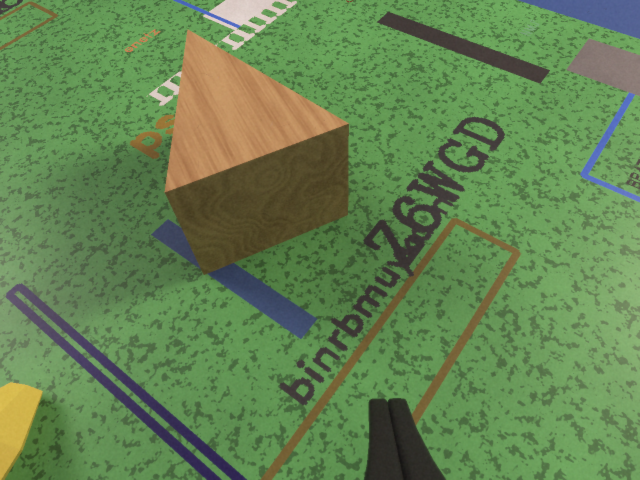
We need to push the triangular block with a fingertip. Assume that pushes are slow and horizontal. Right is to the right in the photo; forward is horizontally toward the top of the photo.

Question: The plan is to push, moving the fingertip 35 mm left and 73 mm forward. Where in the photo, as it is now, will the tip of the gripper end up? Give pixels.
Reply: (254, 166)

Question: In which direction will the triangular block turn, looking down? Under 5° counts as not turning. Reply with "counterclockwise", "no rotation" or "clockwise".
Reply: no rotation

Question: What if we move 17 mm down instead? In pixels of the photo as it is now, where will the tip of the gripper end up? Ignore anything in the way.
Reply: (382, 427)

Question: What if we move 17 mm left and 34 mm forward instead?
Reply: (311, 275)

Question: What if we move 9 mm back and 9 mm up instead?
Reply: (393, 445)

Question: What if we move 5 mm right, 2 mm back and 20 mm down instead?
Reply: (402, 437)
